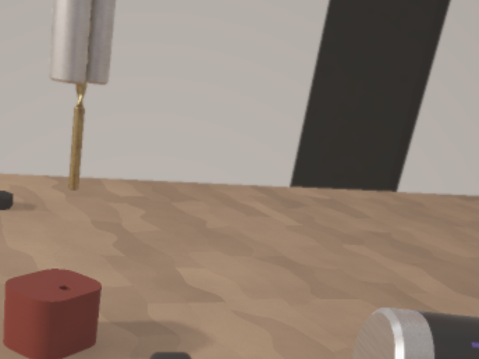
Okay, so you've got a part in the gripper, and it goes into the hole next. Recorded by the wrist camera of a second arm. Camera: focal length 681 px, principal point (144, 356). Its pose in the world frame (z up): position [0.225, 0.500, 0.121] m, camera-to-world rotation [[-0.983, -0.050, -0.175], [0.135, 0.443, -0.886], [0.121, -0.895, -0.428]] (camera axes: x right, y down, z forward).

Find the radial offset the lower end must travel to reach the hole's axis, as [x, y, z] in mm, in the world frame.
[0.1, -0.1, 0.0]
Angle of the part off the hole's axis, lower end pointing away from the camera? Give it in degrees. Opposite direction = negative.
0
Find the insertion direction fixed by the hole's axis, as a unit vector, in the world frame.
[0.00, 0.00, -1.00]
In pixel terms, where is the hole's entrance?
(65, 287)
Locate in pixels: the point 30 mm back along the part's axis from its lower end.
(79, 104)
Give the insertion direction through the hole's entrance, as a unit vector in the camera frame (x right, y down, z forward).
[-0.12, 0.90, 0.43]
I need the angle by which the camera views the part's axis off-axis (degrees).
78°
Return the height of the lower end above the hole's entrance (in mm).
39 mm
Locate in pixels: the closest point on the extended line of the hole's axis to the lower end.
(73, 189)
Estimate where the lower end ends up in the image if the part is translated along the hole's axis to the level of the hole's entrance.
(65, 287)
